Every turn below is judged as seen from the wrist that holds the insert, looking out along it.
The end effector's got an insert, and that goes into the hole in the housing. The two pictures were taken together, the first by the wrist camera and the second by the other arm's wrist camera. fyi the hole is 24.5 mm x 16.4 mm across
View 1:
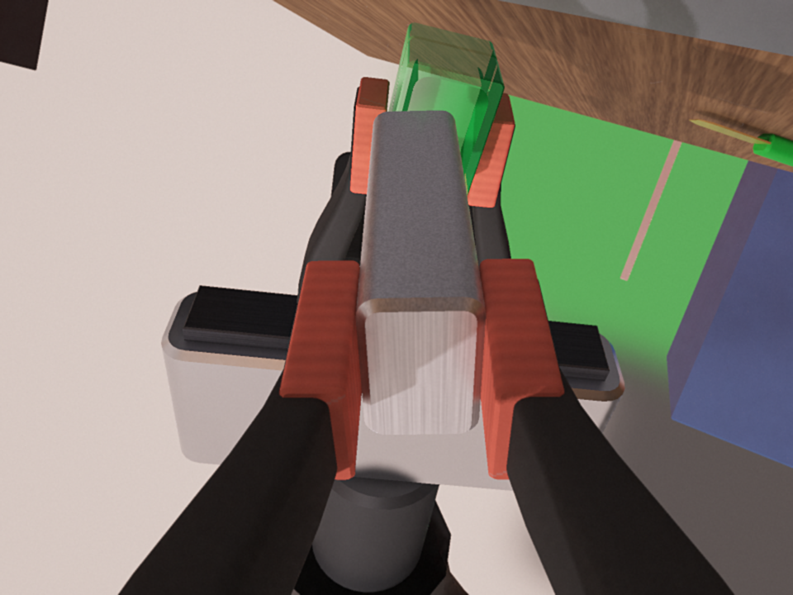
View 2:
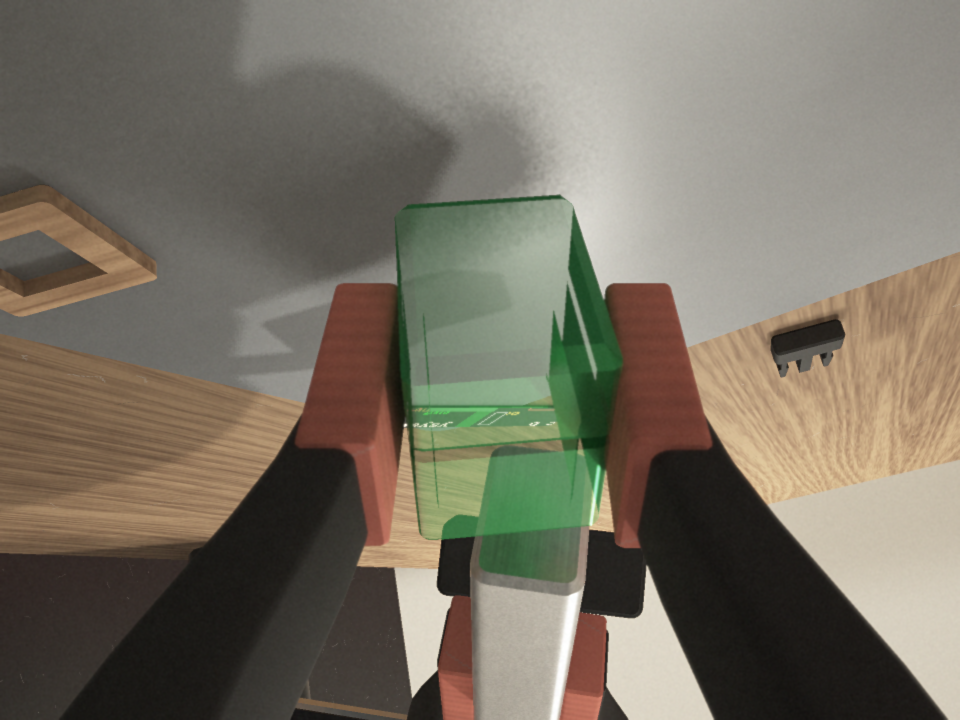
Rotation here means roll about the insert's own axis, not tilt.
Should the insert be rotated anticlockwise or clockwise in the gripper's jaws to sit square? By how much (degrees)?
0°
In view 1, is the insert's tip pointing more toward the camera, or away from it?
Away
